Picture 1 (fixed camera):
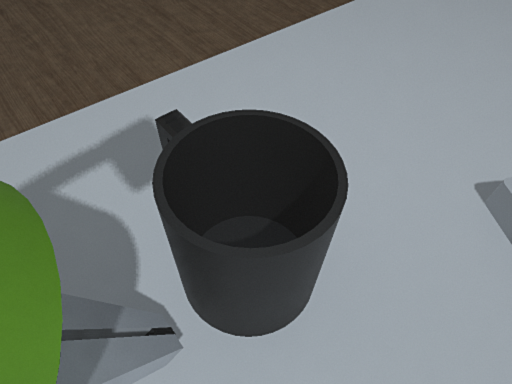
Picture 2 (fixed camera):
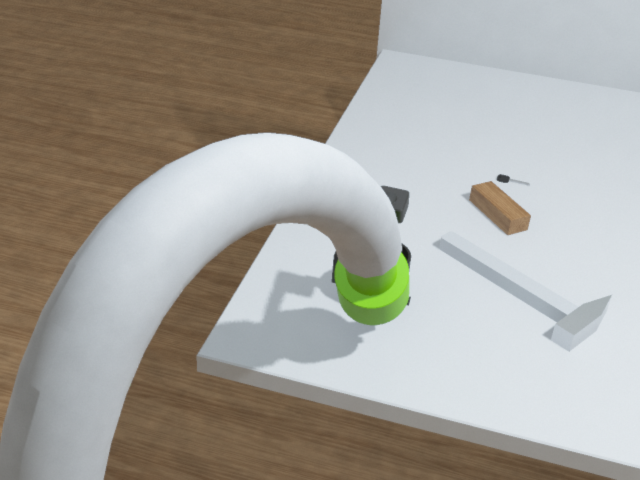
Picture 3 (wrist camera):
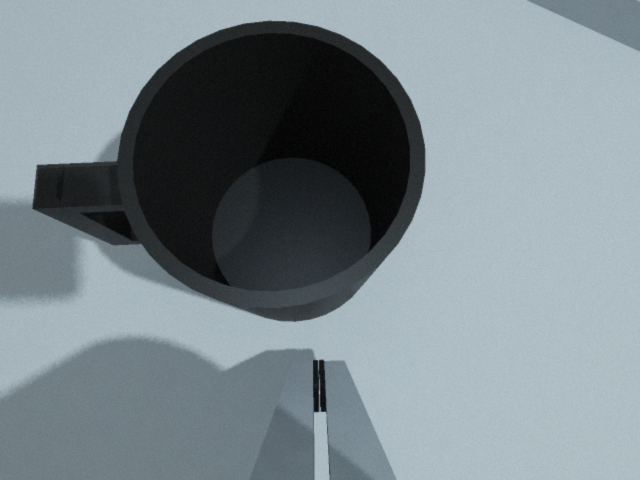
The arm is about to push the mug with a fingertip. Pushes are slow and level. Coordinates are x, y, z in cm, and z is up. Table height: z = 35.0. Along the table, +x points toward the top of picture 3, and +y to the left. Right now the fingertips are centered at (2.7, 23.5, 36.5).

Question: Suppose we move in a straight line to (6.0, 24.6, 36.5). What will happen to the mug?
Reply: It slides along with almost no turn.

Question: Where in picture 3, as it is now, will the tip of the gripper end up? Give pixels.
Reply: (288, 276)

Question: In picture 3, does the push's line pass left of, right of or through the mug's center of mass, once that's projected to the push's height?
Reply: Through it
